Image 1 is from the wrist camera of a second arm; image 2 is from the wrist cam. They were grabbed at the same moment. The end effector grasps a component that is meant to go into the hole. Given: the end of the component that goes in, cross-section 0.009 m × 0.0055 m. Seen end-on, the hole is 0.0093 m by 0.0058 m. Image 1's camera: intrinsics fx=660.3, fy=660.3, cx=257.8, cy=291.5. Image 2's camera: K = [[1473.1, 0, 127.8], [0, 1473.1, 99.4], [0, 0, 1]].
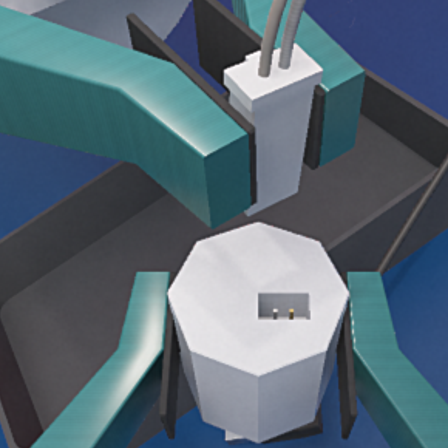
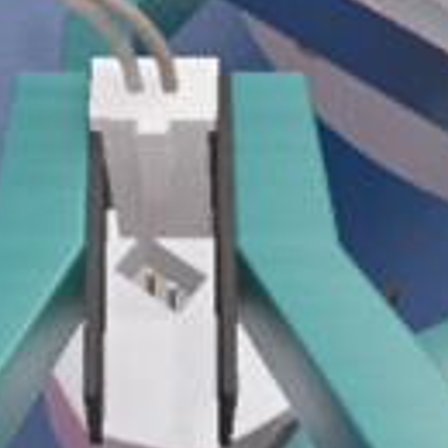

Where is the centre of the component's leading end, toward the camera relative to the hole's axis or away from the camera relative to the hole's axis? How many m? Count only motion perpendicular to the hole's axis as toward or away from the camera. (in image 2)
toward, 0.0055 m
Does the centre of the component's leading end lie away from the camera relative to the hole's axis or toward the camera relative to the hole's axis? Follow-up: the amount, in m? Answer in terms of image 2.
toward, 0.0055 m
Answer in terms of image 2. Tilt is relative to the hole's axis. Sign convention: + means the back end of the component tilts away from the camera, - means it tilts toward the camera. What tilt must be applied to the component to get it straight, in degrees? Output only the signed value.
-2.1
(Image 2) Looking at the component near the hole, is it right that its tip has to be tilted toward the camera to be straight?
No
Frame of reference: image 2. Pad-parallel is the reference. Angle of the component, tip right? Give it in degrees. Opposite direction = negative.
3.1
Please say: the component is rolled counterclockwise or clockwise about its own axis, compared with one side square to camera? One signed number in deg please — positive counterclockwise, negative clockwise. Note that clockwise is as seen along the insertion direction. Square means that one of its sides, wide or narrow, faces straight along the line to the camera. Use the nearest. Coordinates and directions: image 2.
-7.6
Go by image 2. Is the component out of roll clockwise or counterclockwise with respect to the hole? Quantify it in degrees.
counterclockwise, 34.4°
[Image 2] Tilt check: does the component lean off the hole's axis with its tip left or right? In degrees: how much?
right, 2.5°
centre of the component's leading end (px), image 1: (262, 193)
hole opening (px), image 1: (283, 306)
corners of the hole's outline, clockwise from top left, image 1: (257, 292), (309, 292), (310, 320), (257, 320)
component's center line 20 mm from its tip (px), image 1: (272, 86)
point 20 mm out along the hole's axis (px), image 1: (288, 238)
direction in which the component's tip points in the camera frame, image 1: [-0.06, 0.54, 0.84]
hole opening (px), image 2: (160, 273)
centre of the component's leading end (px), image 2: (167, 215)
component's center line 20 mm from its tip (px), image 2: (155, 104)
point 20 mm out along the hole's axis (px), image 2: (158, 192)
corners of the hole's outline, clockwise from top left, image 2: (143, 232), (209, 276), (178, 315), (112, 269)
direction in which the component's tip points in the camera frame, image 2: [0.07, 0.54, 0.84]
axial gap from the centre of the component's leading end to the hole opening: 0.0259 m
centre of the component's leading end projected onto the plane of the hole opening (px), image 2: (168, 318)
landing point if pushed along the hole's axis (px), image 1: (261, 287)
